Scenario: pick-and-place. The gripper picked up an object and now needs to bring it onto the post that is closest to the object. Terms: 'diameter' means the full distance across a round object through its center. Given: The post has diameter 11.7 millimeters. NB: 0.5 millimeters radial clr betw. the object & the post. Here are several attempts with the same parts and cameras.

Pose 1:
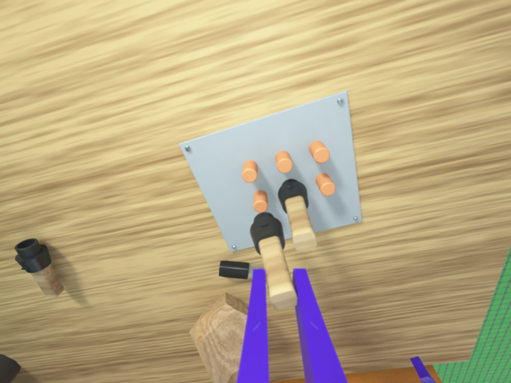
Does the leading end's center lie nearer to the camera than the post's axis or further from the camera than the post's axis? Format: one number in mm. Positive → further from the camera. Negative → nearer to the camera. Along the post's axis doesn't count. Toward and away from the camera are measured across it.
4.3
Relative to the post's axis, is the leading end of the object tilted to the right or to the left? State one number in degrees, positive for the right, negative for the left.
-7.2
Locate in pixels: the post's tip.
(260, 207)
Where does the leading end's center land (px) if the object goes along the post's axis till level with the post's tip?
(263, 211)

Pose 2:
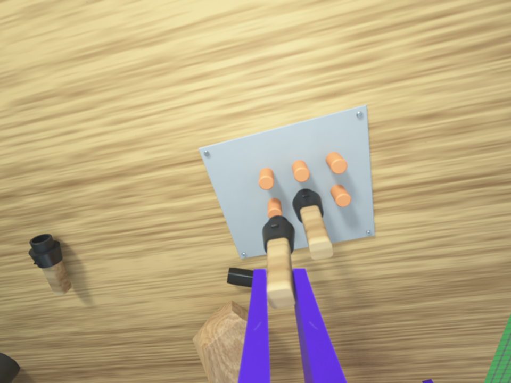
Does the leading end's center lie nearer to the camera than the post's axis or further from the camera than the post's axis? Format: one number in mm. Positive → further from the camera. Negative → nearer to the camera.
2.4
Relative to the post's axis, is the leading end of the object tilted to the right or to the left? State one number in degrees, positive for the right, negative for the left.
0.8
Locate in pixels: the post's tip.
(274, 214)
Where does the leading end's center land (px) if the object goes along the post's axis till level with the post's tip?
(277, 217)

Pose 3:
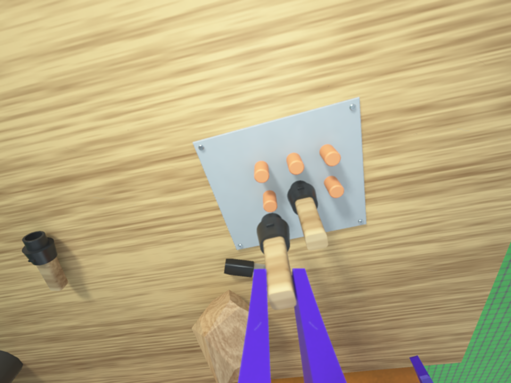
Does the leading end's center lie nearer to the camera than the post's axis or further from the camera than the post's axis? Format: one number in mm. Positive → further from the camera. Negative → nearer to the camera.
2.9
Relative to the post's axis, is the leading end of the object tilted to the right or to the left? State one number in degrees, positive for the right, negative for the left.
-1.7
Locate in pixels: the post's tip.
(270, 207)
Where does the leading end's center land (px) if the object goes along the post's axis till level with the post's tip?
(270, 209)

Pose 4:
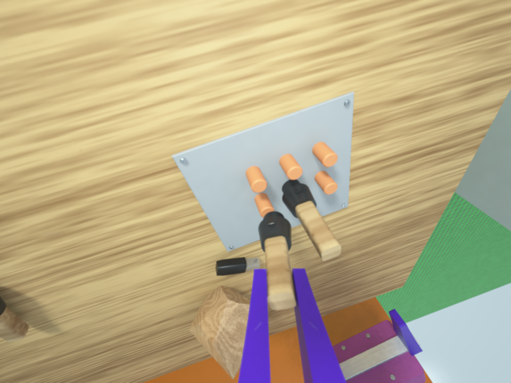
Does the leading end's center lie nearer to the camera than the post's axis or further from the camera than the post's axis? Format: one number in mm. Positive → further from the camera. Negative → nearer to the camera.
1.1
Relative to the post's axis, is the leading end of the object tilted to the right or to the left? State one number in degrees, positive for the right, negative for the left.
10.8
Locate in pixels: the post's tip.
(267, 213)
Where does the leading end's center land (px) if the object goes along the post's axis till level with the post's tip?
(270, 212)
